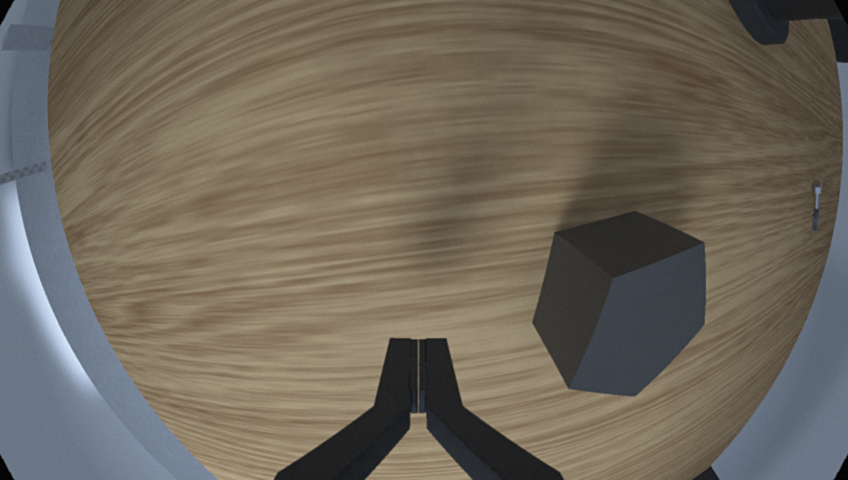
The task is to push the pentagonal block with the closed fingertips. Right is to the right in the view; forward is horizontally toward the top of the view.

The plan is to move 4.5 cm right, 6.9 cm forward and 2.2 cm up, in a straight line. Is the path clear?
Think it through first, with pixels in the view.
Path of the gripper's tip: (418, 350) to (613, 154)
Height above the table: 2.3 cm to 4.6 cm
Nothing is in the way.
Answer: Yes.

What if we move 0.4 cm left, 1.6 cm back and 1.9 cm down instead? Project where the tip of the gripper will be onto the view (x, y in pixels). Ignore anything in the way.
(409, 351)

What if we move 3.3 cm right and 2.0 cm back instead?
(500, 383)

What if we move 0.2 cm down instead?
(418, 346)

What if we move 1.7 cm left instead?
(370, 350)
